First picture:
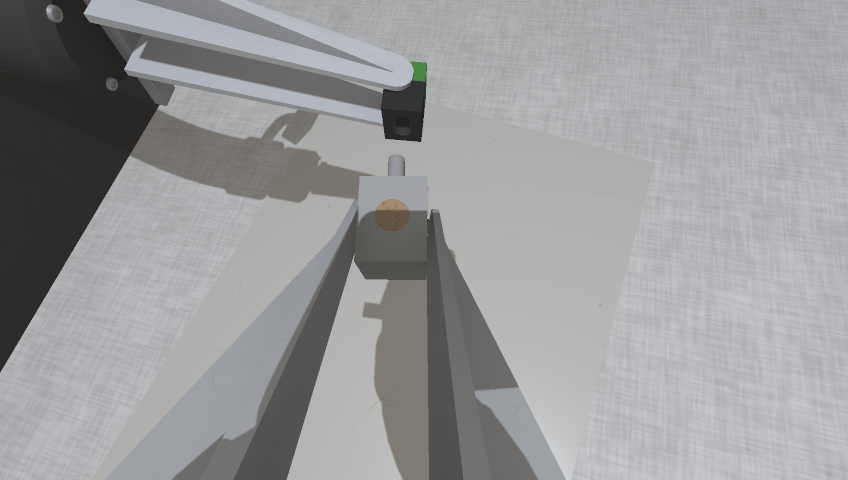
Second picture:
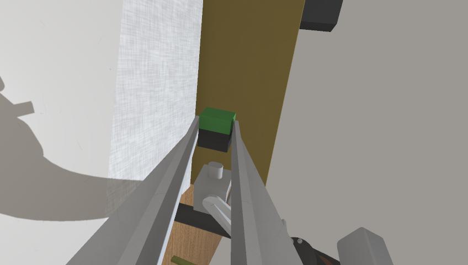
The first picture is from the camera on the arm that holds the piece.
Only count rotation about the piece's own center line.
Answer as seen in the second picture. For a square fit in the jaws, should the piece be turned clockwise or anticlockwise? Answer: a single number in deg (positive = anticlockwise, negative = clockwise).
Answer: 5.8

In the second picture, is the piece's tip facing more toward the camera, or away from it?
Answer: Toward

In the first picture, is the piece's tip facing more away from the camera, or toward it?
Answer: Away
